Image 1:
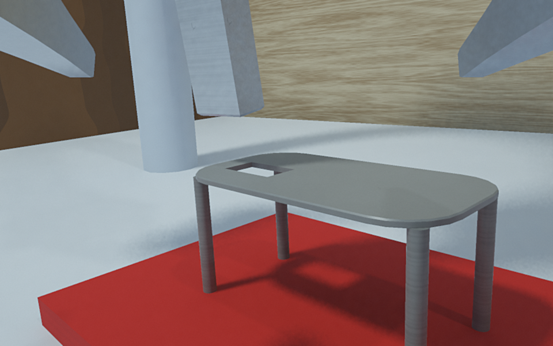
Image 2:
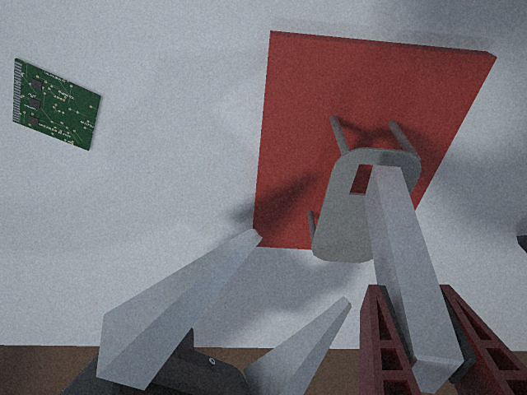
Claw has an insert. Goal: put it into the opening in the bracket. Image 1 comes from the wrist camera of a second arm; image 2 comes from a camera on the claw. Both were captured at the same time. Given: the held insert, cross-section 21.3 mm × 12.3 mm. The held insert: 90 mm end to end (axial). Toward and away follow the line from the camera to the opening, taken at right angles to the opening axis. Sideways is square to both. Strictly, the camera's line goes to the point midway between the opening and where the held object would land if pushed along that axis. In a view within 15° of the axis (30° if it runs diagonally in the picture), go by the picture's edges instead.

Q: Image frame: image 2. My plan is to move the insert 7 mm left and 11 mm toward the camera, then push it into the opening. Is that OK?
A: No. That move goes the wrong way. Tilt the insert's back end 6.8° right and 4.1° away from the camera, pivoting on its tip. Turn it 5.0° clockwise, as seen from its back end. Move the insert 7 mm left and 11 mm away from the camera. Then slide it straight in.
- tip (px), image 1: (230, 112)
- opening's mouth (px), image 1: (258, 168)
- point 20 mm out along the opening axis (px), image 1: (255, 110)
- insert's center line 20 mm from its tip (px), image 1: (220, 54)
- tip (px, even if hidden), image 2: (381, 182)
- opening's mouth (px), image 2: (364, 180)
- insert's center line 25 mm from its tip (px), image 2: (389, 217)
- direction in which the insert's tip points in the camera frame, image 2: [0.14, -0.64, 0.76]
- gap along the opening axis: 19 mm
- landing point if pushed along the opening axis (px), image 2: (371, 161)
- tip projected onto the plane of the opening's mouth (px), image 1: (234, 164)
